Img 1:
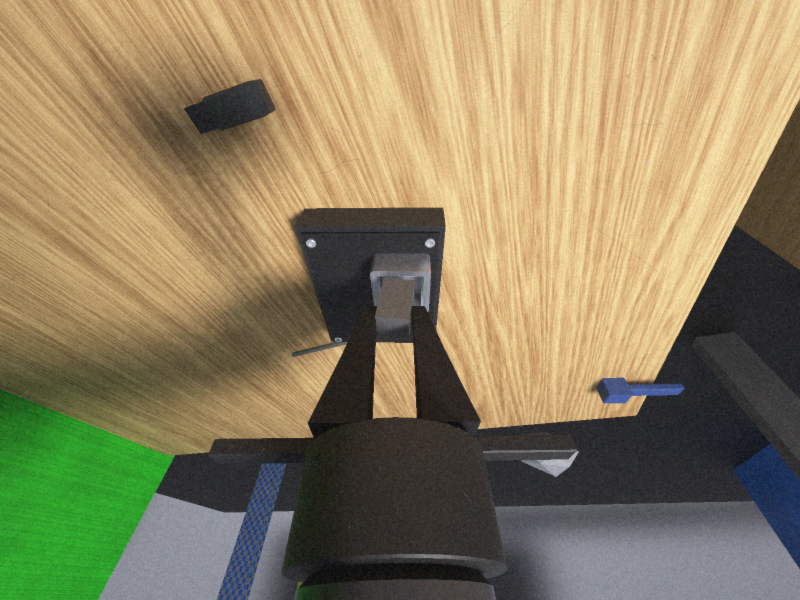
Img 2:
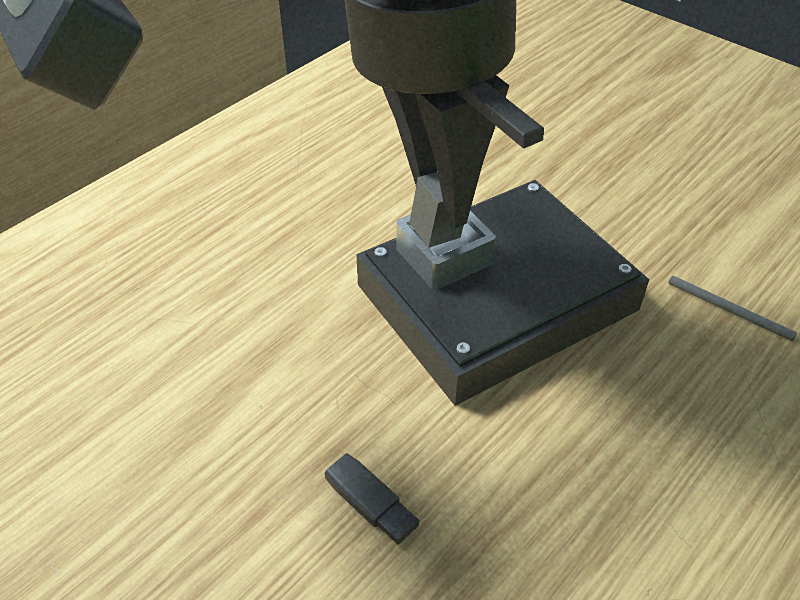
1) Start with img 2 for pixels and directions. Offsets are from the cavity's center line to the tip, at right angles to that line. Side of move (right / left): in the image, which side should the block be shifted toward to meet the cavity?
Right
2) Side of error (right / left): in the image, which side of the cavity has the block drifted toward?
Left
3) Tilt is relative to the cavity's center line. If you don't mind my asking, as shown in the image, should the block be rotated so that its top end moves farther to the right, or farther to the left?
Its top end should move 7° farther to the left.
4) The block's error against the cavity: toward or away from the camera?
Toward
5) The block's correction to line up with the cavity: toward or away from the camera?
Away
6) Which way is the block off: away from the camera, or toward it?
toward
